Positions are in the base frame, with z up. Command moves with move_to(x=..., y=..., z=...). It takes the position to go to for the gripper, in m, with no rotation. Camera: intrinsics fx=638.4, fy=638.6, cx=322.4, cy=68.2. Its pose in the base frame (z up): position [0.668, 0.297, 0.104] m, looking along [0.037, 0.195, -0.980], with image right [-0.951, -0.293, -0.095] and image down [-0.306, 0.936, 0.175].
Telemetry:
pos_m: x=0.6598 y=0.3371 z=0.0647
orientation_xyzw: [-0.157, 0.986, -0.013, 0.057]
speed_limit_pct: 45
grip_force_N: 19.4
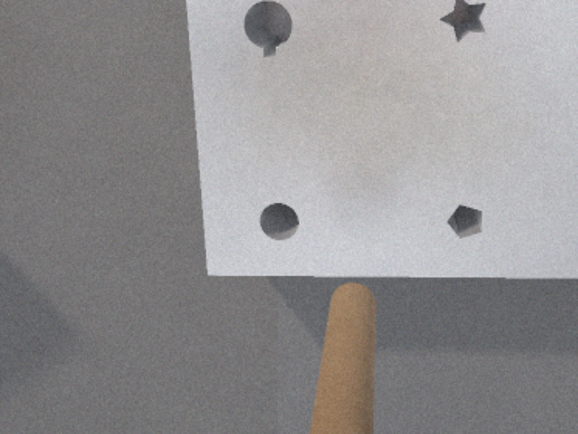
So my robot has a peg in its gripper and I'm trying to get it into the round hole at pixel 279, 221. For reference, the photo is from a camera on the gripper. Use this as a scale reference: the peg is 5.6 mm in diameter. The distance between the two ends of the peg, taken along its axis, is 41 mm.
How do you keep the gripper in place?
move_to(x=0.6598, y=0.3371, z=0.0647)
